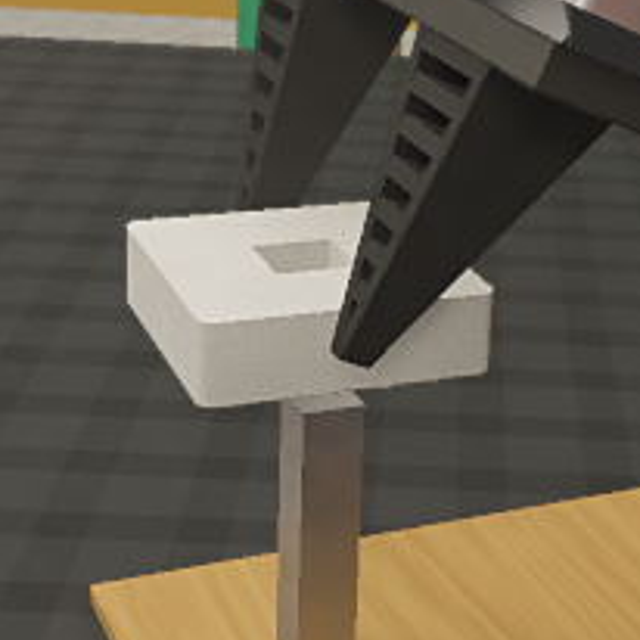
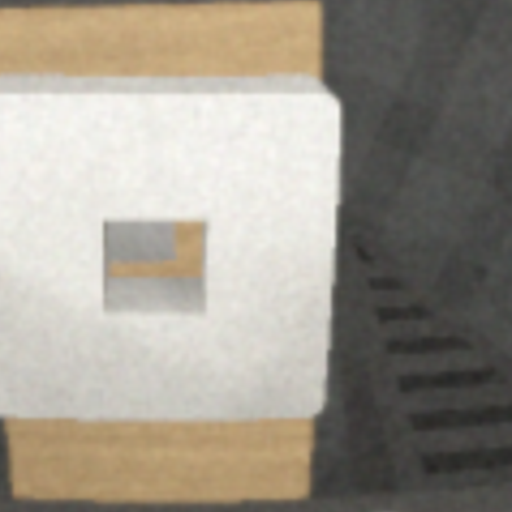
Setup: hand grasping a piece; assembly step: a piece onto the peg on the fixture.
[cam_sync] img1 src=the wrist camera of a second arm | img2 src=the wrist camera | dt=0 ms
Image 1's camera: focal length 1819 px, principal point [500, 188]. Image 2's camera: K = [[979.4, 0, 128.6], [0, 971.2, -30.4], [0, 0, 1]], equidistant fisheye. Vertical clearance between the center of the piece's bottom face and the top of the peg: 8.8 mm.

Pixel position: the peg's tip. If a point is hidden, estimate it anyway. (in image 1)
[322, 396]

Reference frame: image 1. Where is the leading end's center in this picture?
[301, 334]

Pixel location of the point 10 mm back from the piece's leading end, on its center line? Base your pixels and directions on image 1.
[303, 266]

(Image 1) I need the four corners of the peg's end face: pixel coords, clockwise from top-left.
[281, 388], [341, 380], [364, 404], [303, 413]

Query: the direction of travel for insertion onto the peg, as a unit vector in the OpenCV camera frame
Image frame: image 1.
[-0.06, 0.95, 0.30]

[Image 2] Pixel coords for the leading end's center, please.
[155, 234]

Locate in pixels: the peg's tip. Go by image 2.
[140, 230]

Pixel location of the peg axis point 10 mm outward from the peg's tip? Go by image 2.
[139, 257]

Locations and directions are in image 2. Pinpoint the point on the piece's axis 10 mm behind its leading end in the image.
[155, 263]

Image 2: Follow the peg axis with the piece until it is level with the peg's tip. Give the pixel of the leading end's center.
[155, 212]

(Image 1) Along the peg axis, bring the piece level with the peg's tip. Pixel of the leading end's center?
[300, 393]

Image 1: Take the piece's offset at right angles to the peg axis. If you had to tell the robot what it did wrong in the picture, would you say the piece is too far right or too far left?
I'd say it's too far left.

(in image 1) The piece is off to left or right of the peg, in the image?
Left

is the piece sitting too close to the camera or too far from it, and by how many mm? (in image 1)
too far from the camera, 1 mm

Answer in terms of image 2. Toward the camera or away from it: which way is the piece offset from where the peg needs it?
Toward

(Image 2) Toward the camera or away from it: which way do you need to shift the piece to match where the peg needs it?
Away
